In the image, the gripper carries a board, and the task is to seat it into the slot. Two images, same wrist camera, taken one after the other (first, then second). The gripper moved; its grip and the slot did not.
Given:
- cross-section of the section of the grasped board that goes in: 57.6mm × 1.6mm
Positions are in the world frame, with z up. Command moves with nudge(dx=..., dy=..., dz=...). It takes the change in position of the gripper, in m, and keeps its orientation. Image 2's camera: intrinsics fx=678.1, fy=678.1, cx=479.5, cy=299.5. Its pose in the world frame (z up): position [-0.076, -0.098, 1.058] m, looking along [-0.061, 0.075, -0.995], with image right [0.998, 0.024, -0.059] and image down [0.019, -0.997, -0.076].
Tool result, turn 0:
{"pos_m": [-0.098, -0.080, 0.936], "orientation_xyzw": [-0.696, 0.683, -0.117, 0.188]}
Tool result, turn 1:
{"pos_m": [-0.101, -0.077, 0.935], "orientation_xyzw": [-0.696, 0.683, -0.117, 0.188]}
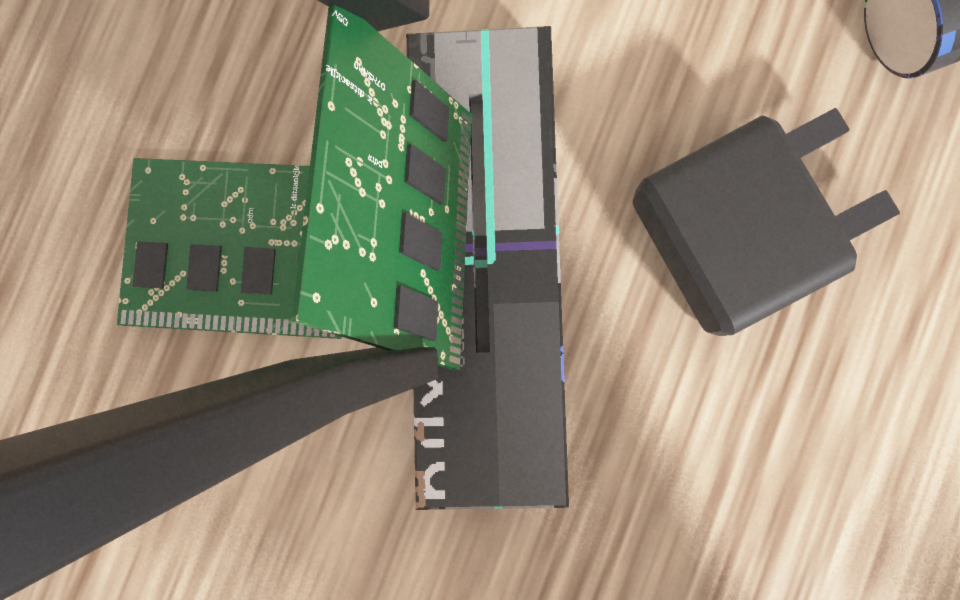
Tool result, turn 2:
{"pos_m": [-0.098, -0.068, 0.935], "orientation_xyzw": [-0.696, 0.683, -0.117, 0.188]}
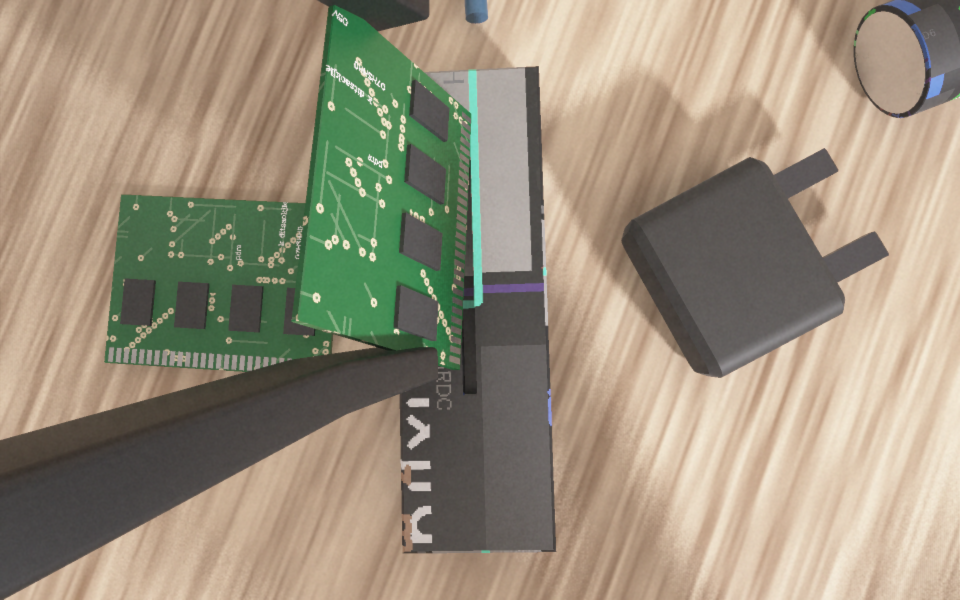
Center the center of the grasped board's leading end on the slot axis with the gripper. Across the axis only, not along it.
nudge(dx=0.000, dy=-0.005, dz=0.000)
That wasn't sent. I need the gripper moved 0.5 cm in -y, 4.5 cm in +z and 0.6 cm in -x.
nudge(dx=-0.006, dy=-0.005, dz=0.045)
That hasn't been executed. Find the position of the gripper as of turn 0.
[-0.098, -0.080, 0.936]
